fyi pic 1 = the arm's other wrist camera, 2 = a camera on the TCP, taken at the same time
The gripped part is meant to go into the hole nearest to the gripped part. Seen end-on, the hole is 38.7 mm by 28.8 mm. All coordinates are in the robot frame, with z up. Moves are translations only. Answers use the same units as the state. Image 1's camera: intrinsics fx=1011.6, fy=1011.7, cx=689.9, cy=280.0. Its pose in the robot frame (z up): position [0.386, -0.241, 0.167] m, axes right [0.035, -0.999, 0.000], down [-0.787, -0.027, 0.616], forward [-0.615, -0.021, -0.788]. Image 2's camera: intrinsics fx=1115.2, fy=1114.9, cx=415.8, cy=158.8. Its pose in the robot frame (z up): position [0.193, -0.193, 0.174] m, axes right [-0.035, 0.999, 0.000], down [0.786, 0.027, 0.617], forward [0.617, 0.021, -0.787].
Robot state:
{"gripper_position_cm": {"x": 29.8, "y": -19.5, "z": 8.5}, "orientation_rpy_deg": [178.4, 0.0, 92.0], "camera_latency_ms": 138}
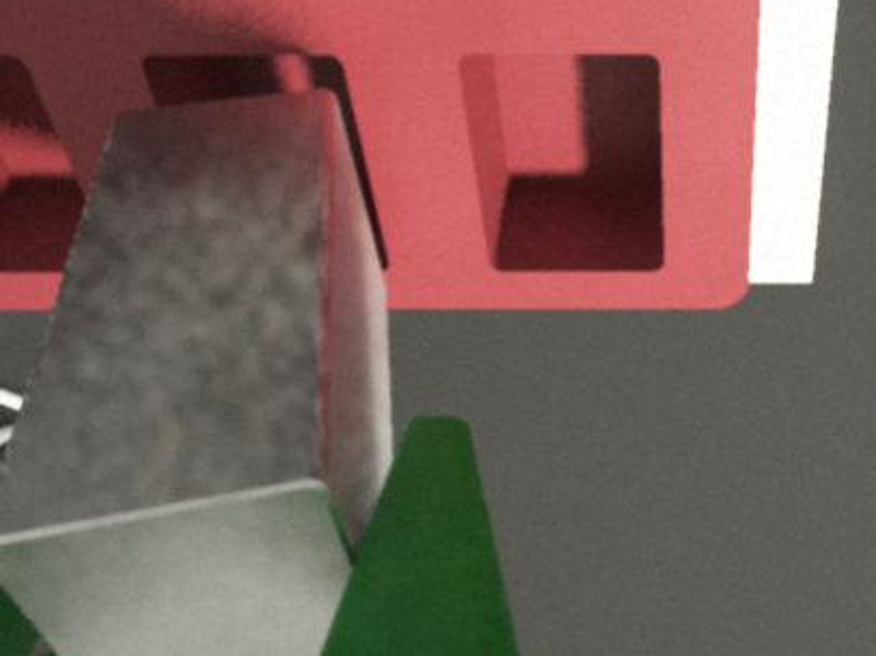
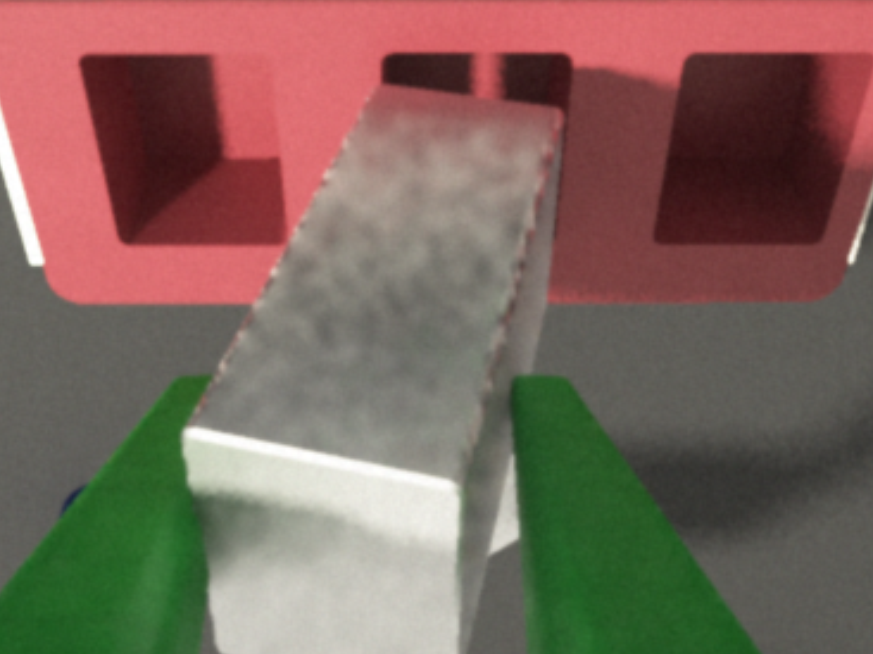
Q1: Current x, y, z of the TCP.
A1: {"x": 29.8, "y": -19.5, "z": 8.5}
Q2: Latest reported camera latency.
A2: 138 ms
